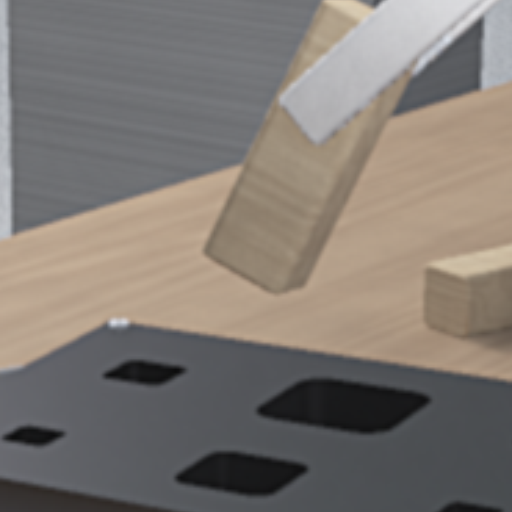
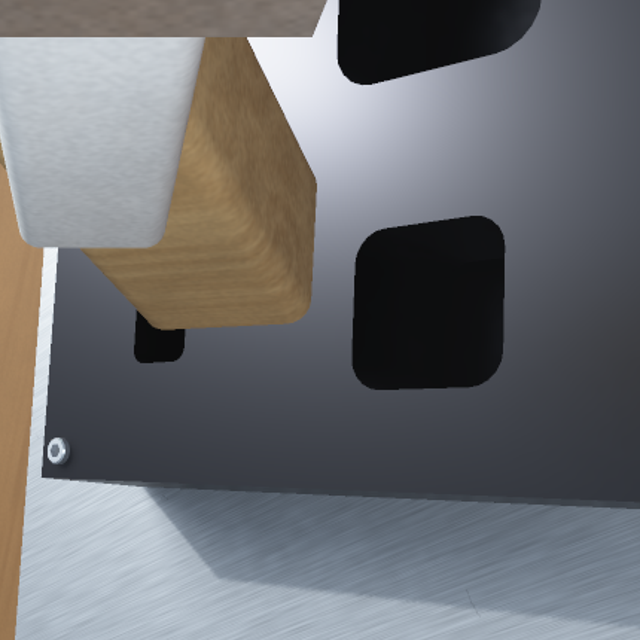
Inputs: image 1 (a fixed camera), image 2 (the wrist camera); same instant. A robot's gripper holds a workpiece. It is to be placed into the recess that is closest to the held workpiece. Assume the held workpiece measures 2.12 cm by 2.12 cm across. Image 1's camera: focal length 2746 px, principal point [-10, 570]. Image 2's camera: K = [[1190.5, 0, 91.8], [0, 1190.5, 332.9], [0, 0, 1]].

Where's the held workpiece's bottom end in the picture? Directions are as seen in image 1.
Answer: [252, 271]
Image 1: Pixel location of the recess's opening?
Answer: [241, 473]
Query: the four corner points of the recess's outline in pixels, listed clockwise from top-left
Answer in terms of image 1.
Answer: [165, 481], [217, 447], [316, 465], [267, 499]
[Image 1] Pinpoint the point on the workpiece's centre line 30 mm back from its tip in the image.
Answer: [311, 152]
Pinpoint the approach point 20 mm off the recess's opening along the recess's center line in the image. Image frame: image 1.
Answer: [242, 392]
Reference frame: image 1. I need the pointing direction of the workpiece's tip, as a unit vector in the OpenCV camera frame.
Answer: [-0.40, 0.84, 0.35]
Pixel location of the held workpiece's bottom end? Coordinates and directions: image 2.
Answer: [232, 250]
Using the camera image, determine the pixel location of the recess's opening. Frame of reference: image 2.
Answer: [424, 304]
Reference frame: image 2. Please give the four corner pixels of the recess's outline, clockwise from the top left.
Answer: [356, 232], [505, 210], [502, 386], [350, 391]
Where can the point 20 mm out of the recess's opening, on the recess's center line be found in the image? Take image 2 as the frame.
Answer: [350, 281]
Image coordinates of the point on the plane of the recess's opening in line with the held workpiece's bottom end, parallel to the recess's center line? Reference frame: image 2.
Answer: [441, 314]
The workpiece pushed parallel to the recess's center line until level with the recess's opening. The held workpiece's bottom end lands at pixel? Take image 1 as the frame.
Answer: [249, 477]
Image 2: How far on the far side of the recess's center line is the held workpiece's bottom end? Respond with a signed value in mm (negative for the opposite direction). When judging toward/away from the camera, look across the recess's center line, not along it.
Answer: -3.3
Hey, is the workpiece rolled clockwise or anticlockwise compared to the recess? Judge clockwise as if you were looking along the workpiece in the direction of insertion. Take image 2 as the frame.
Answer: Anticlockwise
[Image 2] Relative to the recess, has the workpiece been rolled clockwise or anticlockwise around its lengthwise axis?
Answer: Anticlockwise
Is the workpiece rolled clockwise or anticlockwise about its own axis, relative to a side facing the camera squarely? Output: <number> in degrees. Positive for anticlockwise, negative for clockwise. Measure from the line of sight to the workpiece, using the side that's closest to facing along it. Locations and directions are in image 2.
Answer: -34
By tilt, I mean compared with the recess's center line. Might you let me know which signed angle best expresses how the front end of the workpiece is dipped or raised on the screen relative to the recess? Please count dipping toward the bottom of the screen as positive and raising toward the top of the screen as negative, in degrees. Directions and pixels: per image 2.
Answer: +19°
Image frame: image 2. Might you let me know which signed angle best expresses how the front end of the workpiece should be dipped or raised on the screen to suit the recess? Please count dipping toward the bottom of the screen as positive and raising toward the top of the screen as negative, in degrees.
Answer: -19°
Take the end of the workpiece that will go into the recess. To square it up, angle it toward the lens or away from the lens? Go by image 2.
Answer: Toward the lens
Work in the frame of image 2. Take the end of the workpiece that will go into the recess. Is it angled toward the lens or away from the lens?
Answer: Away from the lens
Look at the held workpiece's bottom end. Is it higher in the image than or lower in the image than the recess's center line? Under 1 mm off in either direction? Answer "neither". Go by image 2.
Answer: neither
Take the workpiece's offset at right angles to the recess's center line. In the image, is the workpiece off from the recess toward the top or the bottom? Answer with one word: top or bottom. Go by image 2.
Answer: bottom
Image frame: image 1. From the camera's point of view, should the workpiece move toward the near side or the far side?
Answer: Toward the far side.
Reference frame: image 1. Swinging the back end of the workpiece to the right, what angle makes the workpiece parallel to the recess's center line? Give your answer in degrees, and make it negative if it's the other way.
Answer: -25
